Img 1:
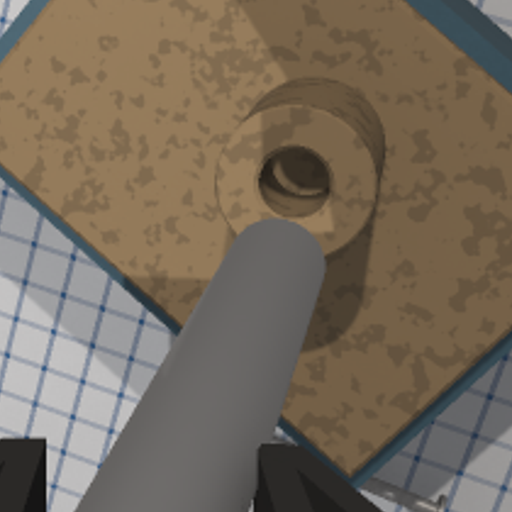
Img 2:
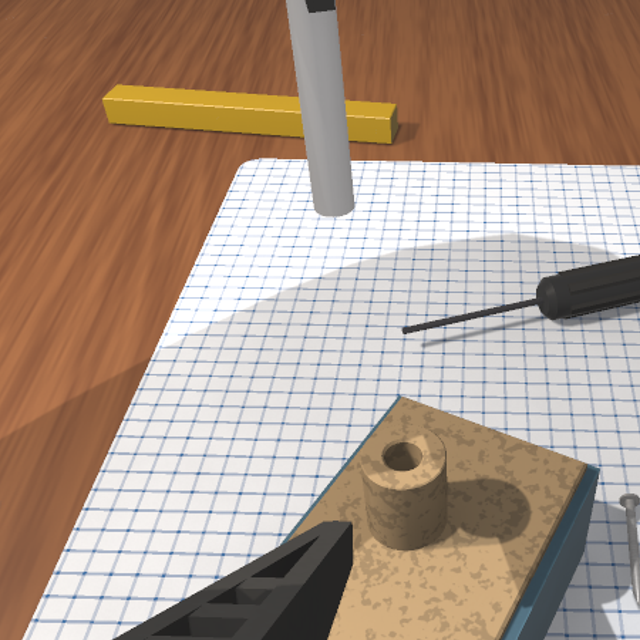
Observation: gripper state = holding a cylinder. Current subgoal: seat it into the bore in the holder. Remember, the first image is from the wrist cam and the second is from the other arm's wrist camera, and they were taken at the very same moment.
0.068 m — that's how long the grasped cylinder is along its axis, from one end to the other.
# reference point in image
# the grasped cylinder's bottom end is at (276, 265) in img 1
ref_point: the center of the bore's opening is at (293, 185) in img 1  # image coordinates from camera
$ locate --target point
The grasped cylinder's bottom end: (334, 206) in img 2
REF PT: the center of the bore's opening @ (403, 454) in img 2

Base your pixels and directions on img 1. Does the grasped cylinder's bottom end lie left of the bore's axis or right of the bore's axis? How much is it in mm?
6.5 mm right

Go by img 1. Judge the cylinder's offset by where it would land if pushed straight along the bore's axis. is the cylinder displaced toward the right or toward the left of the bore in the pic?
toward the right

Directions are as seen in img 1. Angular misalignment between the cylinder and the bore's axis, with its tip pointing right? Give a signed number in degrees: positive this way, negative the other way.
0

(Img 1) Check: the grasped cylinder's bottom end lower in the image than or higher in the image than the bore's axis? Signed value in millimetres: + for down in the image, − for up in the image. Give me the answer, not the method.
-10.5

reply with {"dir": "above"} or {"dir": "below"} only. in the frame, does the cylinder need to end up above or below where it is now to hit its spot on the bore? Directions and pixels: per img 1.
{"dir": "below"}
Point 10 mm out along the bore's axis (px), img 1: (285, 201)
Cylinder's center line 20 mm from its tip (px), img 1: (241, 342)
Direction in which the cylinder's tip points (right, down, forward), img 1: [0.27, -0.25, 0.93]
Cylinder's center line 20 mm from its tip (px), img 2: (323, 115)
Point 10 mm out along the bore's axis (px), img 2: (401, 429)
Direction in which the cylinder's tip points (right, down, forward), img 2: [-0.01, 0.73, 0.69]
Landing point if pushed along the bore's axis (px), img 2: (361, 443)
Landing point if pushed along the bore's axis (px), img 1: (343, 116)

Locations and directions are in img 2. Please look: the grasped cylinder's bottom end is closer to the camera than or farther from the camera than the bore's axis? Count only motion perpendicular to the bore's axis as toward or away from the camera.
Farther
